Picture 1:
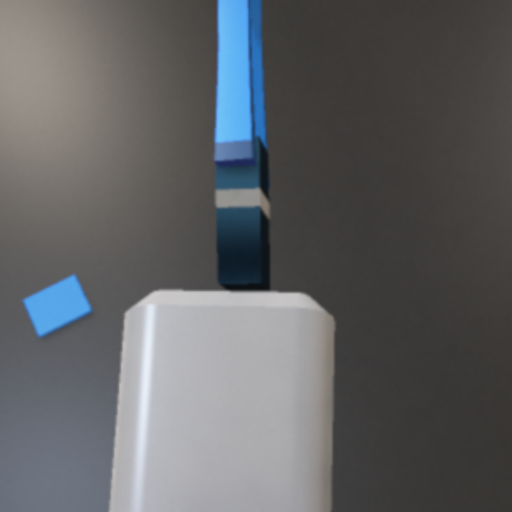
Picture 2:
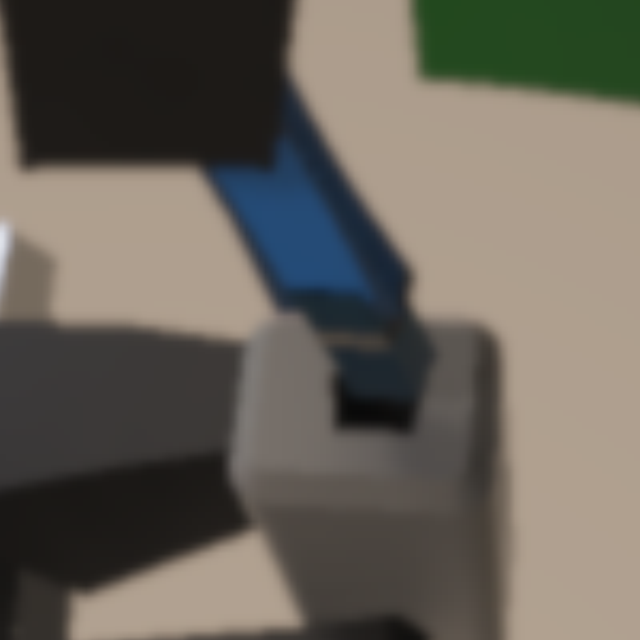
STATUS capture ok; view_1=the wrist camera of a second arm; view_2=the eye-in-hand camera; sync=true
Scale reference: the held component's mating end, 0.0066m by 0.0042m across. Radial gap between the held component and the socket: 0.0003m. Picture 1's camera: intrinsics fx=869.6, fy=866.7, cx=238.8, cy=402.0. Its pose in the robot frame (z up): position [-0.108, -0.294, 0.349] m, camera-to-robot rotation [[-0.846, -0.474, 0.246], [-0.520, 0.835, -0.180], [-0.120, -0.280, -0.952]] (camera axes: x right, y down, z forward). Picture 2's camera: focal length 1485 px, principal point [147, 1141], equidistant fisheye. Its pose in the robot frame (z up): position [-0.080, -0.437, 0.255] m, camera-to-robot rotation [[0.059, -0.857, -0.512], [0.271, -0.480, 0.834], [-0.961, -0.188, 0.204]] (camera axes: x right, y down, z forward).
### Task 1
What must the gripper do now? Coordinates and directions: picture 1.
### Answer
Tilt the held component's rear end 3° to the right and 11° away from the viewer, pivoting on its tip. Twist it 8° anticlockwise, as seen from its rear end. Shift the held component 2 mm toward the viewer. Then slide it straight in.
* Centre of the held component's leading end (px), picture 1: [245, 288]
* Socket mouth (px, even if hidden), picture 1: [242, 327]
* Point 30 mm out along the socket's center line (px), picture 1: [254, 58]
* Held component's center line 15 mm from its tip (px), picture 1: [243, 142]
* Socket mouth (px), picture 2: [376, 403]
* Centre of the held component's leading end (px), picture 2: [392, 376]
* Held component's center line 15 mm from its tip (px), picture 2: [328, 265]
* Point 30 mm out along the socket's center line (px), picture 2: [321, 186]
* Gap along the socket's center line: 5 mm
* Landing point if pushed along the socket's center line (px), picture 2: [397, 403]
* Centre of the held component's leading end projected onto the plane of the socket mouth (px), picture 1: [243, 332]
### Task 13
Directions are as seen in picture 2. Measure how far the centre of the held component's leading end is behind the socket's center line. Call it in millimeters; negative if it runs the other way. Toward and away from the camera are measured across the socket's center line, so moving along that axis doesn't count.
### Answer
0
